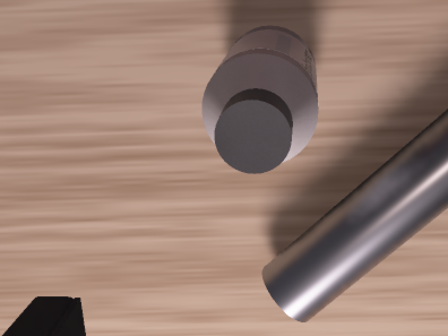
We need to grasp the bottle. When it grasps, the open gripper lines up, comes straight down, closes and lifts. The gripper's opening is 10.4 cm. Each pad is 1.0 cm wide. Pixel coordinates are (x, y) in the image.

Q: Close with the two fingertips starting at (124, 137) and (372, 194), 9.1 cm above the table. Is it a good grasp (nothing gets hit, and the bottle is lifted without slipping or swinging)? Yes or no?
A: No
